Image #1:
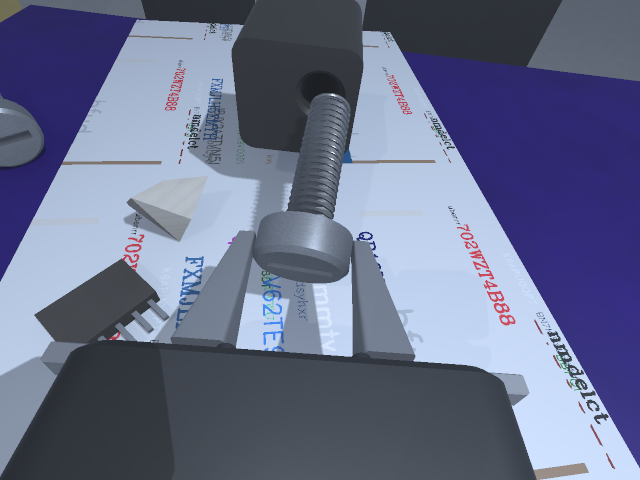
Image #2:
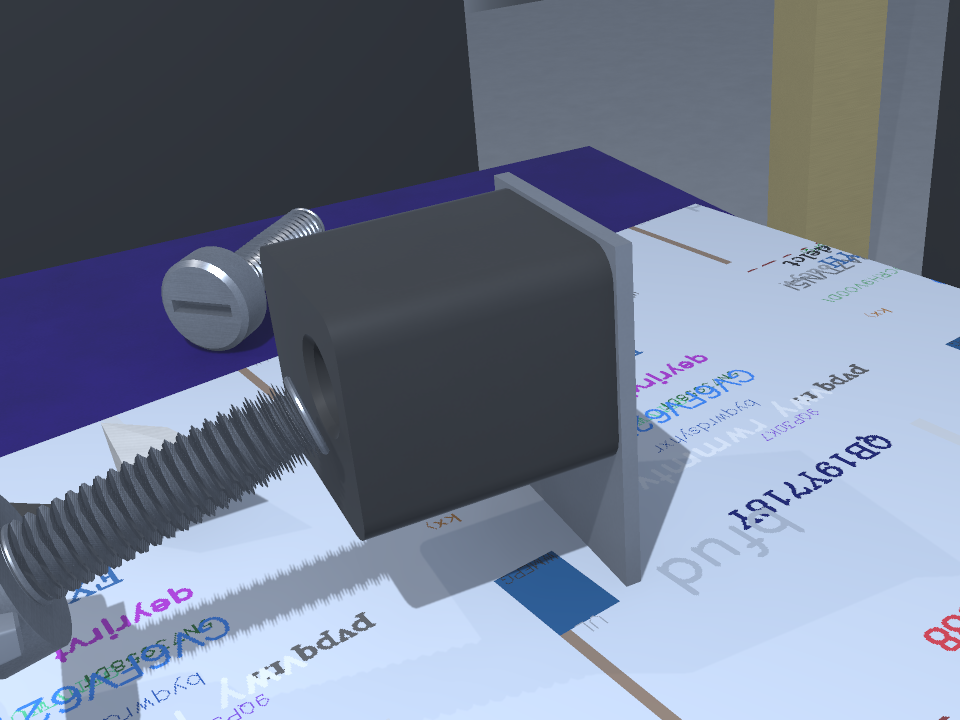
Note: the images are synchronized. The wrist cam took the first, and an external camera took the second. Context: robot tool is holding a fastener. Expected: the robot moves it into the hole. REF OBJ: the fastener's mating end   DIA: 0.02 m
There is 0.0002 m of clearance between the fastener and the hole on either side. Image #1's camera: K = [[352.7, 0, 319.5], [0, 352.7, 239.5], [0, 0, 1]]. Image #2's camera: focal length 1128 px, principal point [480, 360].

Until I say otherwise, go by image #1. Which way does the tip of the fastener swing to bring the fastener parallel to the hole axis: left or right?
left
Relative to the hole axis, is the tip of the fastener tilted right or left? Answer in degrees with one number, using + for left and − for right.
-4
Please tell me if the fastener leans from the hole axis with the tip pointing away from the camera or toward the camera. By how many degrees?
toward, 16°
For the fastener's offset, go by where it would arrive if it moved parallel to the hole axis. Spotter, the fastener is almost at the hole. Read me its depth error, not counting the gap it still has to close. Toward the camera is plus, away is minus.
-2.7 mm
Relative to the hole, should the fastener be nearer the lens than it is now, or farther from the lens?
Nearer
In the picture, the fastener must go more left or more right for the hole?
More left
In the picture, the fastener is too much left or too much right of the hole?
Too much right
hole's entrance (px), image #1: [320, 96]
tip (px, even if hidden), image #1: [330, 107]
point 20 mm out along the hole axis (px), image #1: [317, 119]
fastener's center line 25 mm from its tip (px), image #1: [322, 149]
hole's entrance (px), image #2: [320, 386]
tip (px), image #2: [309, 413]
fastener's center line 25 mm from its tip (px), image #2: [206, 469]
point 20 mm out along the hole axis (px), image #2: [232, 411]
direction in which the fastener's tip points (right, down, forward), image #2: [0.87, -0.47, 0.13]
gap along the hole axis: 4.7 mm
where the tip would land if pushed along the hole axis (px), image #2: [330, 407]
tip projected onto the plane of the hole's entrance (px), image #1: [331, 102]
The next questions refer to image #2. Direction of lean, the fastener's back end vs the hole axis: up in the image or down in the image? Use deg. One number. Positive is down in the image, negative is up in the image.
+12
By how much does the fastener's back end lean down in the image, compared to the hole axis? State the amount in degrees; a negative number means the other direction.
+12
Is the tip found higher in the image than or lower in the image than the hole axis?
lower
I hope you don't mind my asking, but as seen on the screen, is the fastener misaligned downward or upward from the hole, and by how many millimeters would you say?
Downward, 5.1 mm
